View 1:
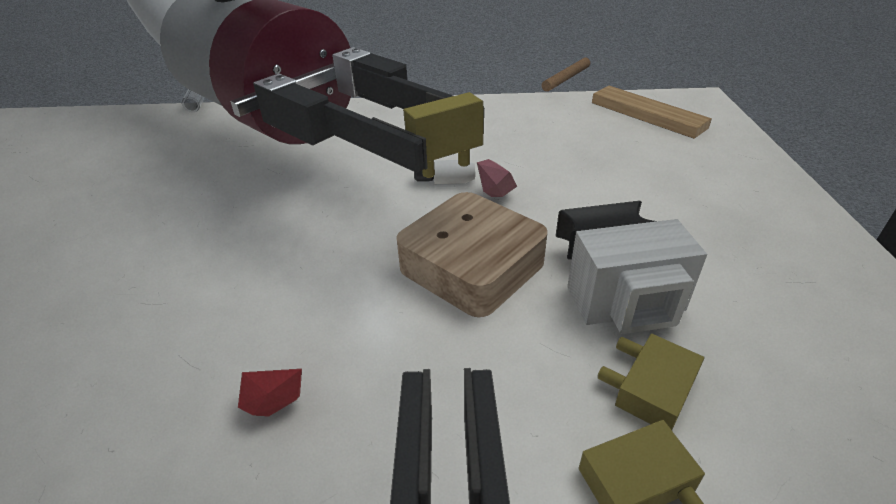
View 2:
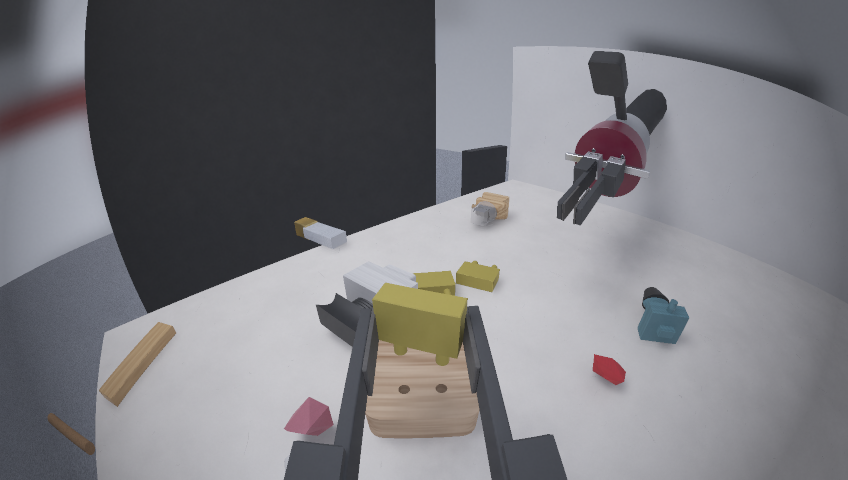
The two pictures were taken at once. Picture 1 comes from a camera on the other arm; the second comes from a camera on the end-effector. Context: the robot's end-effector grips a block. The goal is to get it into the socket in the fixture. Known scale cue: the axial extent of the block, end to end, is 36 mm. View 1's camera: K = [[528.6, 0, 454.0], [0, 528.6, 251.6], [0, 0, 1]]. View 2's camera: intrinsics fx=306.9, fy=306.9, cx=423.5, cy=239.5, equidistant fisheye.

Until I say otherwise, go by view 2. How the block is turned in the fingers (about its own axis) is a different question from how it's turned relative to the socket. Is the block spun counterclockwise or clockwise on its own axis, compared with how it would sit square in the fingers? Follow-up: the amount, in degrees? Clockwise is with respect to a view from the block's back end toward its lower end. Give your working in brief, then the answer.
Across its lower end, its midline runs from (394, 349) to (448, 363)
Square in the fingers, that would run from (392, 357) to (449, 355)
So it's rolled about 20° clockwise
Answer: clockwise, 20°

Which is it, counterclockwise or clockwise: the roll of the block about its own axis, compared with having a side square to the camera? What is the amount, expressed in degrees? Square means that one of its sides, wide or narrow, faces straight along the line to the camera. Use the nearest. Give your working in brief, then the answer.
Across its lower end, its midline runs from (394, 349) to (448, 363)
Square to the camera, that would run from (392, 356) to (449, 355)
So it's rolled about 20° clockwise
Answer: clockwise, 20°

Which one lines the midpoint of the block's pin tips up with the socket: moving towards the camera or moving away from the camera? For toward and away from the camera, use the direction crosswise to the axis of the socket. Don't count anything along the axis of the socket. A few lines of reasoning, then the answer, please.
View 2: lower end at (421, 356), socket at (422, 389)
View 1: lower end at (446, 169), socket at (455, 226)
Let g be the gap along the axis, d the offset away from view 2's camera, and s the offset to the right in view 2
s ≈ -0.4 mm
In view 2 it looks 16.0 mm out along the axis: 0.59 g + 0.81 d = 16.0
In view 1 it looks 29.8 mm out along the axis: 0.8 g - 0.4 d - 0.45 s = 29.8
Solving: g = 34.4 mm, d = -5.3 mm
Answer: away

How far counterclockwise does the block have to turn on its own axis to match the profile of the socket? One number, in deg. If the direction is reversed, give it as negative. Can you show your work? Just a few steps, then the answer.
Across its lower end, its midline runs from (394, 349) to (448, 363)
Matched to the socket, that would run from (392, 357) to (449, 355)
So it's rolled about 20° clockwise
Answer: 20
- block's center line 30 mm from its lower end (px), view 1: (444, 116)
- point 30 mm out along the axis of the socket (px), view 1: (454, 180)
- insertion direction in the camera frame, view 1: [0.02, 0.77, 0.64]
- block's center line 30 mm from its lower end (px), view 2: (420, 310)
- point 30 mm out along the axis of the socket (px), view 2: (422, 354)
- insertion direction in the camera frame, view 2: [0.01, 0.90, 0.44]
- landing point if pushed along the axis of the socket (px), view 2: (422, 396)
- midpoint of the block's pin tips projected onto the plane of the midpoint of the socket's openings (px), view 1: (448, 222)
